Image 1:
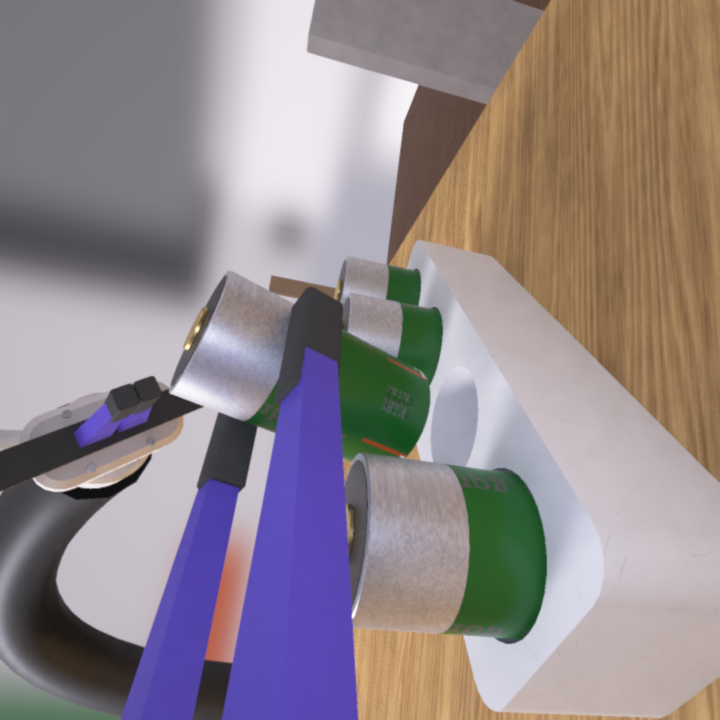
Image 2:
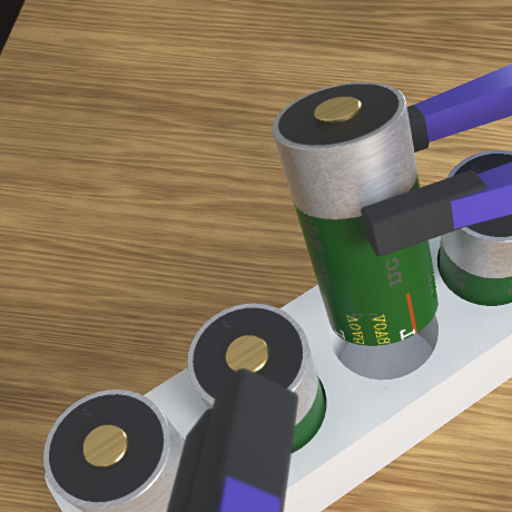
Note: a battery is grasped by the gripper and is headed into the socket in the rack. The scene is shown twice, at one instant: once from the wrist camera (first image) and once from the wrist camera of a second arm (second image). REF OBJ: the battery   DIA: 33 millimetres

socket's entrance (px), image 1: (451, 422)
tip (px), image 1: (394, 418)
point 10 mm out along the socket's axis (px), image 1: (420, 417)
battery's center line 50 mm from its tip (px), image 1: (240, 348)
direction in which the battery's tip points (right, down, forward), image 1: [0.81, 0.41, 0.41]
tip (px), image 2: (383, 309)
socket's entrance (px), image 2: (383, 330)
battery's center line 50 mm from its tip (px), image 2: (347, 154)
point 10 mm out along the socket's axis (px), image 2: (382, 314)
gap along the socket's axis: 17.4 mm
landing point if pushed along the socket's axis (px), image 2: (386, 337)
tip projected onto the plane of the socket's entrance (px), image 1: (448, 426)
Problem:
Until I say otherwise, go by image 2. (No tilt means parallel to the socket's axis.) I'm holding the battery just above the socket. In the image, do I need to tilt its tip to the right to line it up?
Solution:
No
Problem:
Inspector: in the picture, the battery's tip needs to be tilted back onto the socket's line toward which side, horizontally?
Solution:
Left
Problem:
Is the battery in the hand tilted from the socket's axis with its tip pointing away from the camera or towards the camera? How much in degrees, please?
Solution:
towards, 21 degrees
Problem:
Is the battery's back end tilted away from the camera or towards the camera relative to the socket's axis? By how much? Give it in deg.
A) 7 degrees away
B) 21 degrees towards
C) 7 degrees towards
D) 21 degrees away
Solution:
D
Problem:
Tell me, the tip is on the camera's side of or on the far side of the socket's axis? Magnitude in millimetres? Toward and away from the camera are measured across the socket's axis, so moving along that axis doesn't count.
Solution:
camera's side, 2.6 mm
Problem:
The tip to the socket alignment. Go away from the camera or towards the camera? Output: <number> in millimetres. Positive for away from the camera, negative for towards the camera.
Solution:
2.6
